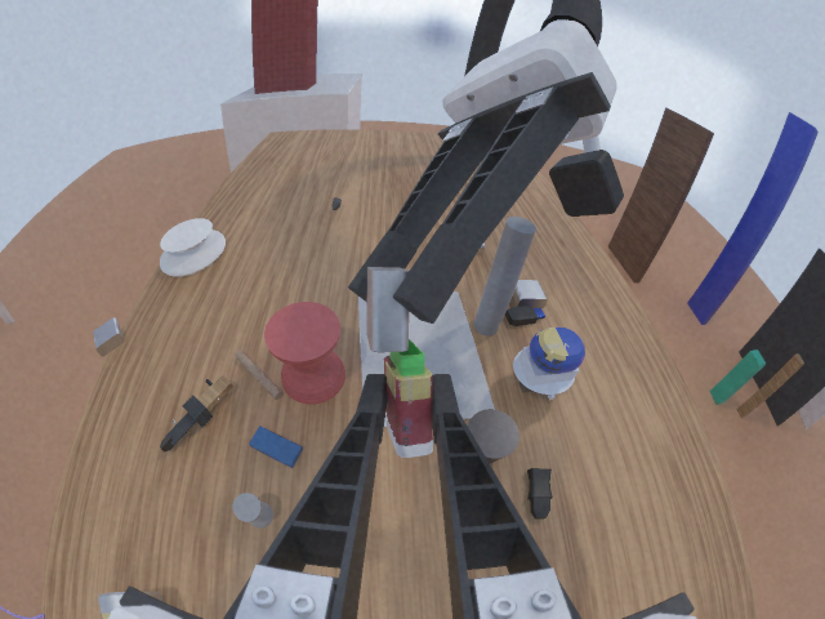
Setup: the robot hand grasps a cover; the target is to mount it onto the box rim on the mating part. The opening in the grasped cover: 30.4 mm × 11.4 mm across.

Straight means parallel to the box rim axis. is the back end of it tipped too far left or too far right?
right
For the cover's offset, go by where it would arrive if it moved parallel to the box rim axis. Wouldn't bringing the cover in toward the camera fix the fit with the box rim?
No
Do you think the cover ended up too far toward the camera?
Yes
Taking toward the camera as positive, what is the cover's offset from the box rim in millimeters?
7.9 mm
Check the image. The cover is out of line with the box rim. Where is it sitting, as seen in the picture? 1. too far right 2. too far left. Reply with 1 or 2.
2
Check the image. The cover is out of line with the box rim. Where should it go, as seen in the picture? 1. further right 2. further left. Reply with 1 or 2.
1
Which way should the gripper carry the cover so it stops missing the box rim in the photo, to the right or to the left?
It should carry it to the right.
